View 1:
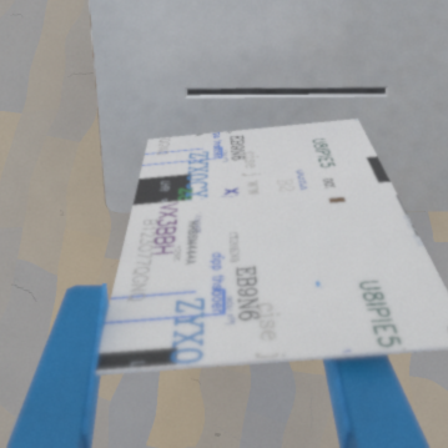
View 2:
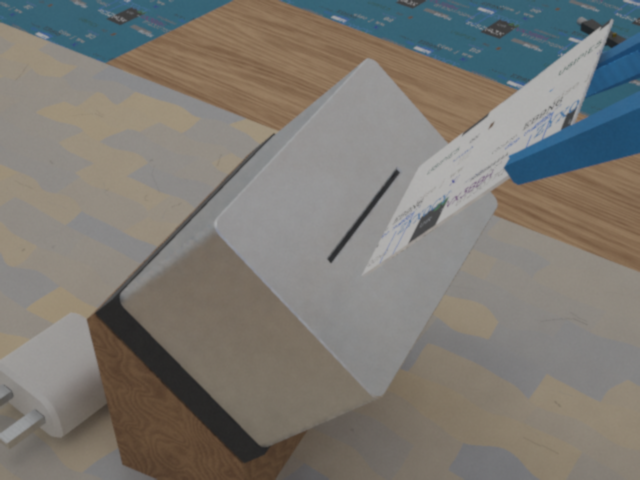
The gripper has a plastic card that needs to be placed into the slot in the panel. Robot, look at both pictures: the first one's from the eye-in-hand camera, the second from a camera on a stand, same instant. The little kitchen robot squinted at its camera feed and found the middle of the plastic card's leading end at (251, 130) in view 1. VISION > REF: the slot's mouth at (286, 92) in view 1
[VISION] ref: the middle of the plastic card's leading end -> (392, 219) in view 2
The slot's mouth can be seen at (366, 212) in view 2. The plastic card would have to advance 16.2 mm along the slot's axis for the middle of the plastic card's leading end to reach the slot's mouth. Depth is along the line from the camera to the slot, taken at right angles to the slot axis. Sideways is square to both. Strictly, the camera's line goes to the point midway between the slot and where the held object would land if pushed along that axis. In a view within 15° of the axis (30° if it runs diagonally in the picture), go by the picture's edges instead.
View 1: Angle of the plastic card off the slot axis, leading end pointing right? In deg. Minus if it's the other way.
0

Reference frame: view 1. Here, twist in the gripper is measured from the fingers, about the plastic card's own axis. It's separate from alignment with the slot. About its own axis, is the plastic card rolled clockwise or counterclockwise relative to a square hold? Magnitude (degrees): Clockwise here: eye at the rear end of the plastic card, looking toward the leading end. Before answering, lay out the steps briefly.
Across its leading end, its midline runs from (153, 140) to (352, 120)
Square in the fingers, that would run from (152, 129) to (351, 131)
So it's rolled about 7° counterclockwise
So: Counterclockwise, 7°

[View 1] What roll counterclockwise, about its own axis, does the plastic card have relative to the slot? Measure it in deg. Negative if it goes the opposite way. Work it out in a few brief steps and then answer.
Across its leading end, its midline runs from (153, 140) to (352, 120)
Matched to the slot, that would run from (152, 130) to (351, 130)
So it's rolled about 6° counterclockwise
So: 6

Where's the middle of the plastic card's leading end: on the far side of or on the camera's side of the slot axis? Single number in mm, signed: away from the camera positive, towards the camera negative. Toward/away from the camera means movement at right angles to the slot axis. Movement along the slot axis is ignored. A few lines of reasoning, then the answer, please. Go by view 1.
View 1: leading end at (251, 130), slot at (286, 92)
View 2: leading end at (392, 219), slot at (366, 212)
Let g be the gap along the axis, d the offset away from view 1's camera, and s the offset to the right in view 1
s ≈ -11.1 mm
In view 1 it looks 6.8 mm out along the axis: 0.4 g + 0.91 d + 0.07 s = 6.8
In view 2 it looks 5.7 mm out along the axis: 0.74 g + 0.31 d + 0.6 s = 5.7
Solving: g = 16.2 mm, d = 1.2 mm
So: 1.2

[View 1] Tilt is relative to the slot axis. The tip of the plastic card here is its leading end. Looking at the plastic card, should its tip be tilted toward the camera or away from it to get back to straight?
toward

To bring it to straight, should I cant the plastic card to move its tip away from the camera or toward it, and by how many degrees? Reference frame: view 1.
Tip toward the camera, 4°
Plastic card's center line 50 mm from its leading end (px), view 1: (264, 230)
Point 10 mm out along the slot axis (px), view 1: (290, 107)
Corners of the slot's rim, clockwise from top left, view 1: (188, 89), (384, 88), (383, 94), (189, 96)
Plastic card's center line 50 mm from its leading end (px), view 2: (497, 142)
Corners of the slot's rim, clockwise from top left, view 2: (397, 168), (400, 172), (332, 262), (329, 257)
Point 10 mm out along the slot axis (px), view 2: (385, 200)
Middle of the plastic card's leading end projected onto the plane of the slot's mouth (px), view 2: (361, 239)
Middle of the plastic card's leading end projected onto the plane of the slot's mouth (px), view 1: (248, 105)
